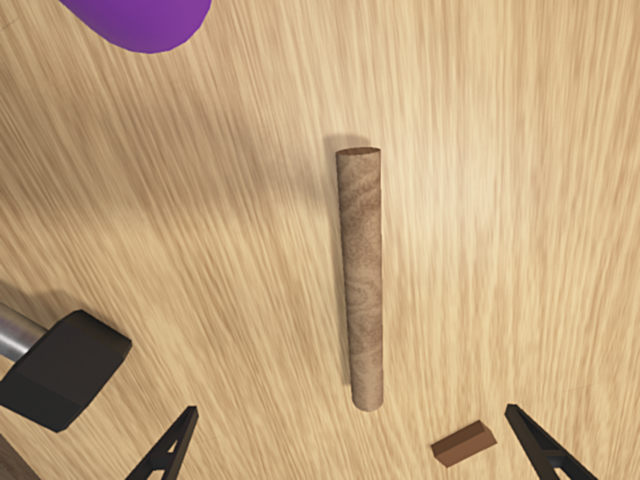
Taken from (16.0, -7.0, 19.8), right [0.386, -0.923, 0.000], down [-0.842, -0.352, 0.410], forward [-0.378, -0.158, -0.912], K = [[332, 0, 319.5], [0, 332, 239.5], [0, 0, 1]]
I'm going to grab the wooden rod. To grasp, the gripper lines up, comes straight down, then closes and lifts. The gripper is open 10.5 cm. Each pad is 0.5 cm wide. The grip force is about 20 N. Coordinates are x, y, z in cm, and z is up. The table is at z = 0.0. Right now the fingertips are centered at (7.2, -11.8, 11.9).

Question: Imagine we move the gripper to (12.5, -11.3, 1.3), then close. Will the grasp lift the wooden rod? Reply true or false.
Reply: true
